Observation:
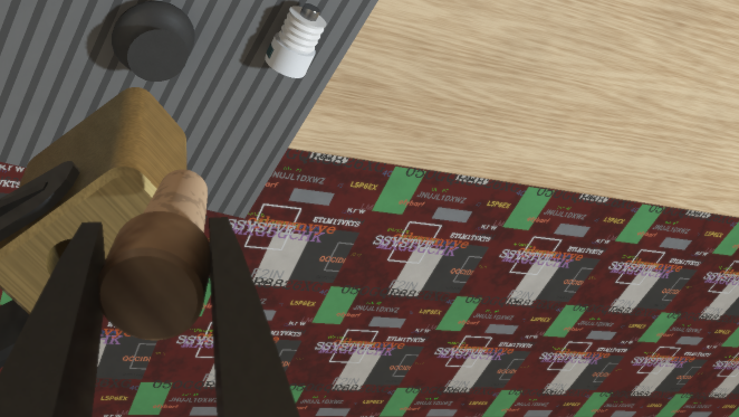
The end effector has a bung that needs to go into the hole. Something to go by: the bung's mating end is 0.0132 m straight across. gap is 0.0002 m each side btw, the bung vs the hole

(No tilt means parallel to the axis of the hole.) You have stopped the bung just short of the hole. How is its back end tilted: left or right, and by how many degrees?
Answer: Left, 8°
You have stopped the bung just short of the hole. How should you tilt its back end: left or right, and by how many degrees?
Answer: Right, 8°
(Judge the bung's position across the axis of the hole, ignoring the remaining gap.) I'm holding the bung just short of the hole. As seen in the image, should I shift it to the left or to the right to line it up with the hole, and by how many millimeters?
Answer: To the left, 22 mm
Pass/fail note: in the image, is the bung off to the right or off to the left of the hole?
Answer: Off to the right
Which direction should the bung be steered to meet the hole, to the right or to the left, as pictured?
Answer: It should be steered to the left.
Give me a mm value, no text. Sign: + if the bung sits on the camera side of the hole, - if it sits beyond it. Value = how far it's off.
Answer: 27
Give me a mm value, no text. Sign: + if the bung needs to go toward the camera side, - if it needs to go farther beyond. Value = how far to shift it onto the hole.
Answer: -27
